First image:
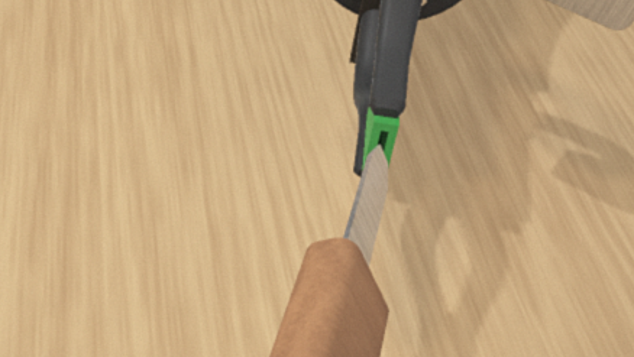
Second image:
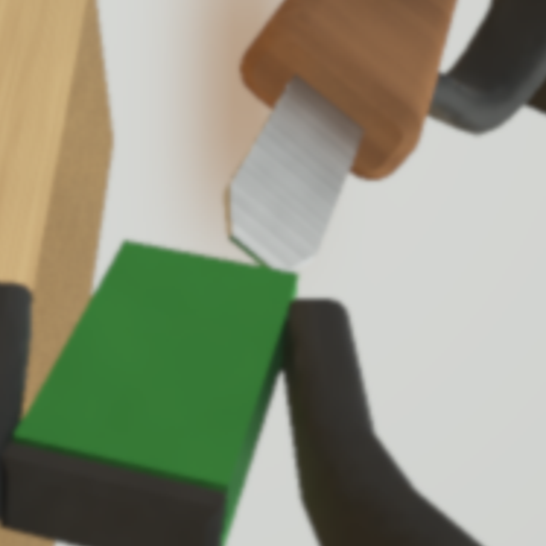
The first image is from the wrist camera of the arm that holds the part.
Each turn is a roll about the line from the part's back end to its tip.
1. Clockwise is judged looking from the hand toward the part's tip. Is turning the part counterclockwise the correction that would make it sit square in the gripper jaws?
No
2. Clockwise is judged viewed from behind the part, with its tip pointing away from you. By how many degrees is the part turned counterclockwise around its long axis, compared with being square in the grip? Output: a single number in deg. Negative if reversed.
+28
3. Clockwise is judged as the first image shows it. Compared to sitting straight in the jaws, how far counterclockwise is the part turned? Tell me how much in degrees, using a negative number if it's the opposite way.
+28
